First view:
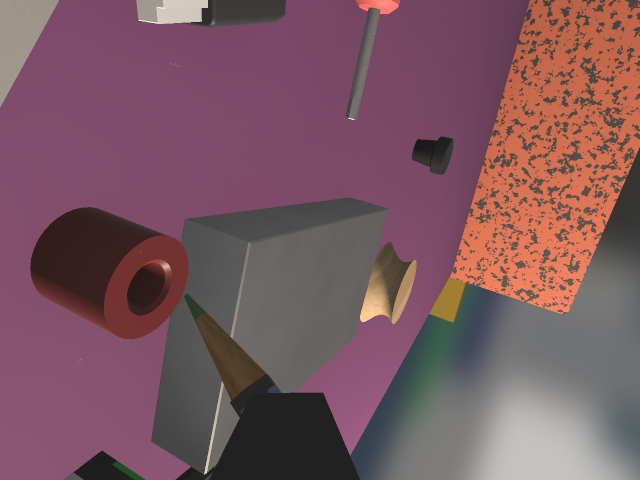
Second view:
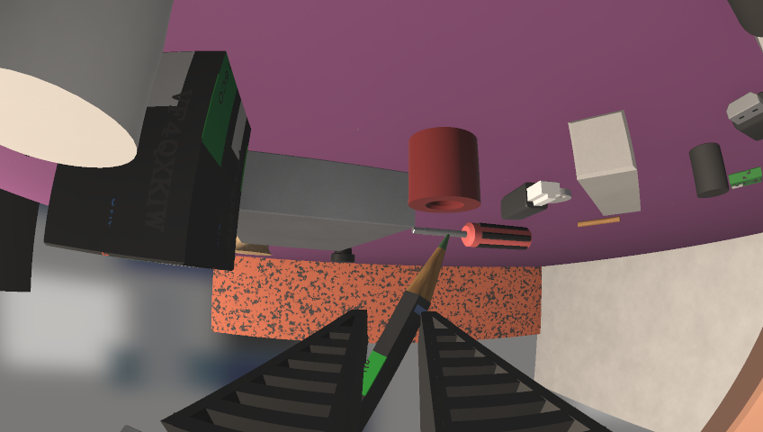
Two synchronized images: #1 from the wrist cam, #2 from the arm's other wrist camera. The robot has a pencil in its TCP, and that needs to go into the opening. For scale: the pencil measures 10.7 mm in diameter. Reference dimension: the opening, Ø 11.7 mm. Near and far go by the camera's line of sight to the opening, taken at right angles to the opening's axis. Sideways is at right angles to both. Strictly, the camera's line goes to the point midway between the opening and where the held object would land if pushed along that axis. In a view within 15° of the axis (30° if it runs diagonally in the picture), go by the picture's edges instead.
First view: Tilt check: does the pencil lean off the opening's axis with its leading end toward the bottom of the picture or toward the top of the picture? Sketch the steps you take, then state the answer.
Leading end at (186, 295)
20 mm back along its center line: (235, 366)
If it were straight, that would be at (258, 327)
The difference has a component of 46.1 px toward the bottom of the picture
At about 4.83 px/mm, that's 46.1 / 4.83 = 9.5 mm
Its tail end leans asin(9.5 / 20) = 28° that way, so its leading end points toward the top of the picture
So: up
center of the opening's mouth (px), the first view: (150, 287)
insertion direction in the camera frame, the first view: [-0.88, -0.30, 0.37]
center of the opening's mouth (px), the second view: (444, 205)
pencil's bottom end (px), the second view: (448, 234)
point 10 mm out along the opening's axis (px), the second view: (444, 233)
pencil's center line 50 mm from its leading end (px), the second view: (381, 365)
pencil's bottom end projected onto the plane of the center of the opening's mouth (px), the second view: (448, 206)
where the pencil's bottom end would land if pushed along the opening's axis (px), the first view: (152, 280)
